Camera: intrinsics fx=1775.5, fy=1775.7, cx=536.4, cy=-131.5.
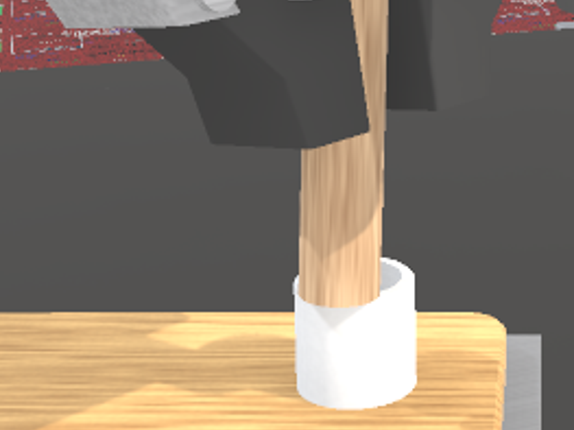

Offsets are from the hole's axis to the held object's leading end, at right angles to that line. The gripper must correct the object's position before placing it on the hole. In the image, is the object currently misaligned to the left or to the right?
To the left
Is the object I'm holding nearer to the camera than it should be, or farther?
It's nearer than it should be.
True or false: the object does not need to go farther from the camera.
False
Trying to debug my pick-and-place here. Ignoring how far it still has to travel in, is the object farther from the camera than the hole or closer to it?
Closer
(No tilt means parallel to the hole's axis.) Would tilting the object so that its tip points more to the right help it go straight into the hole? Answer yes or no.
yes
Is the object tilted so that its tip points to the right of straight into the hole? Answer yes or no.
no
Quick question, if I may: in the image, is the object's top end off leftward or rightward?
It is off 2.7° rightward.
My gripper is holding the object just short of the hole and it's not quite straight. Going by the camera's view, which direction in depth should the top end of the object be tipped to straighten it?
Toward the camera
